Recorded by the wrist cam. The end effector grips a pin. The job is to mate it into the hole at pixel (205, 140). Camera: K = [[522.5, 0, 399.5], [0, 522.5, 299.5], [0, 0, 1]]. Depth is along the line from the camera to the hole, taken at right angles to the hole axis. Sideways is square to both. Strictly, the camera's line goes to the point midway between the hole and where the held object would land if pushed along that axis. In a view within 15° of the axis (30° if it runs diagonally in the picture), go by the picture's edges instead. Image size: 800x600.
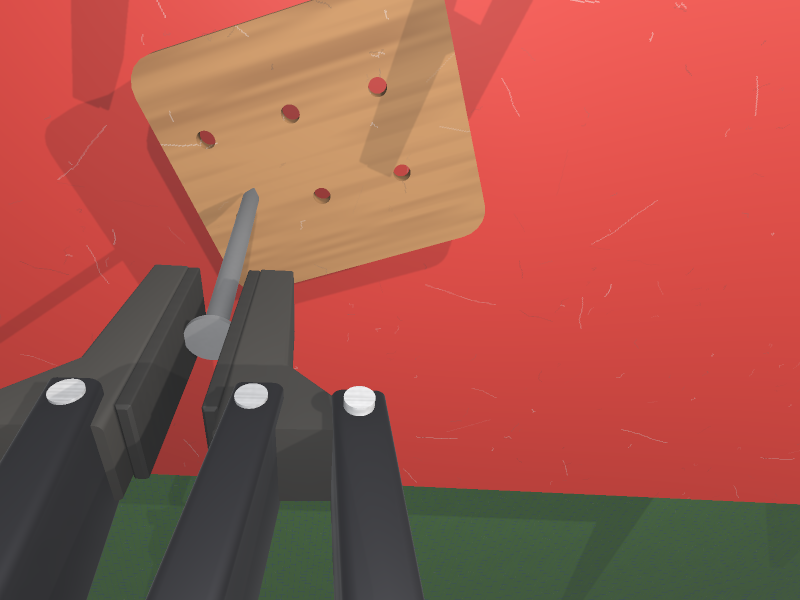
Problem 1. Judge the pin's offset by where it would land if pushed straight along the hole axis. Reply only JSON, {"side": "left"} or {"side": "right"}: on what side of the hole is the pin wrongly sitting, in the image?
{"side": "right"}

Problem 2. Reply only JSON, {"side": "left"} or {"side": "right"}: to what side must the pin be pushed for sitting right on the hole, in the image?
{"side": "left"}

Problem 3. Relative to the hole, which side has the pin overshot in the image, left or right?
Right

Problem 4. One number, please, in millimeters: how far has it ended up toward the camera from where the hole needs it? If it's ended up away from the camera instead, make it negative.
-4 mm

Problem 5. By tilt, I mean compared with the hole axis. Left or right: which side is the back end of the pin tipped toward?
Right

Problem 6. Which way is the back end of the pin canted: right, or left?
It's canted right.
